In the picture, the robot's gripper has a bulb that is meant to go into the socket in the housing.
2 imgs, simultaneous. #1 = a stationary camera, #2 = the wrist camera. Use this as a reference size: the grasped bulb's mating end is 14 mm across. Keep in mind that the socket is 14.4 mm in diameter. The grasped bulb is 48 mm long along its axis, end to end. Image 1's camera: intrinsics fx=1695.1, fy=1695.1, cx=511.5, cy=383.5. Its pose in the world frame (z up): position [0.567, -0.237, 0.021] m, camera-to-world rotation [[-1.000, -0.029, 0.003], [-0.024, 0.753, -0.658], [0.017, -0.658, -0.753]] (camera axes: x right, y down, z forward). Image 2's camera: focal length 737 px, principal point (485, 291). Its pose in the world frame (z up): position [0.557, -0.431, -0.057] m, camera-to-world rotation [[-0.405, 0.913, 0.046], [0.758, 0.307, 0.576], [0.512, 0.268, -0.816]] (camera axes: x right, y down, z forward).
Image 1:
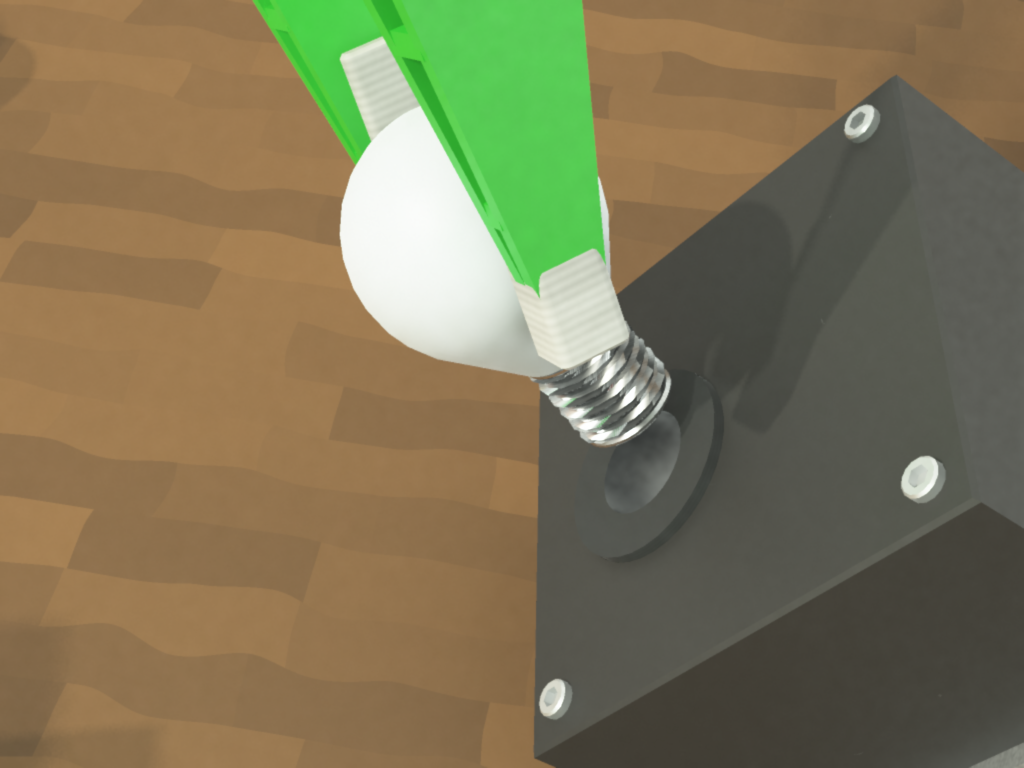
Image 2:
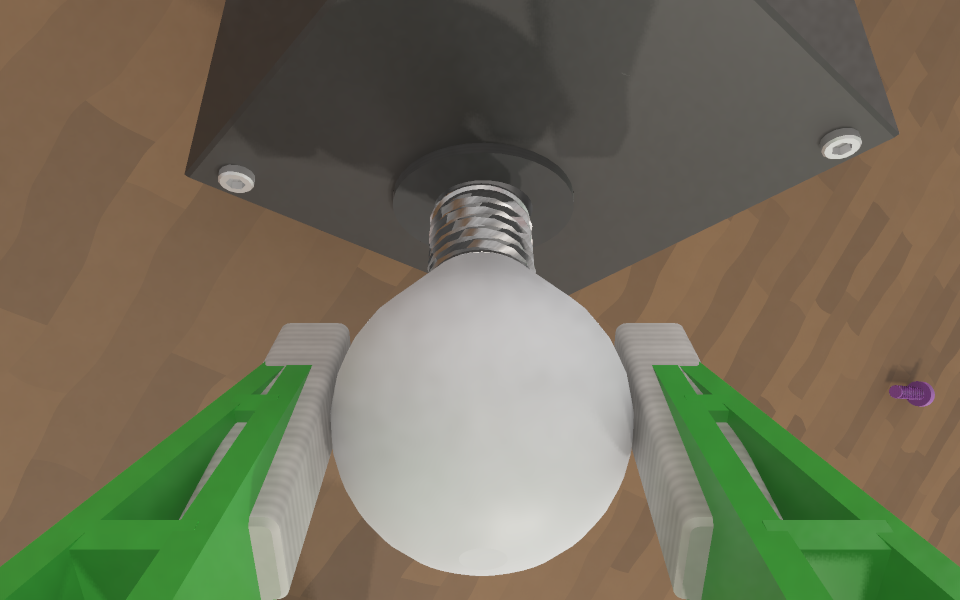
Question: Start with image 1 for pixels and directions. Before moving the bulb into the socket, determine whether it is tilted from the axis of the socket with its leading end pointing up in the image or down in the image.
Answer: Down

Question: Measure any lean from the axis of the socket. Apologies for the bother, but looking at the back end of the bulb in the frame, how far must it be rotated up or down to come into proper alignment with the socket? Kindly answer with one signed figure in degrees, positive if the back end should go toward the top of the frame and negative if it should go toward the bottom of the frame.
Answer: -17°

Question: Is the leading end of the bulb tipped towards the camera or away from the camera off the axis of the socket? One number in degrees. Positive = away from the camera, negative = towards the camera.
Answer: 1
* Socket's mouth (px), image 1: (641, 461)
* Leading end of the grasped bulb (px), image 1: (629, 408)
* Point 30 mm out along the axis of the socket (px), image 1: (456, 359)
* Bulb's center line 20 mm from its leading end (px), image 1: (536, 301)
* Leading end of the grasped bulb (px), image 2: (480, 221)
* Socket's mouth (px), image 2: (483, 209)
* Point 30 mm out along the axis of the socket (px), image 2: (483, 405)
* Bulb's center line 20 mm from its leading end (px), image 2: (481, 330)
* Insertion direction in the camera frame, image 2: [0.00, -0.88, 0.47]
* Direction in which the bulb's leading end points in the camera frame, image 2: [-0.01, -0.71, 0.70]
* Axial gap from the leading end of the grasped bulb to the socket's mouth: 5.3 mm
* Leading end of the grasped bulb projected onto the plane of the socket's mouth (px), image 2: (480, 189)
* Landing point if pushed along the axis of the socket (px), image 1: (660, 426)
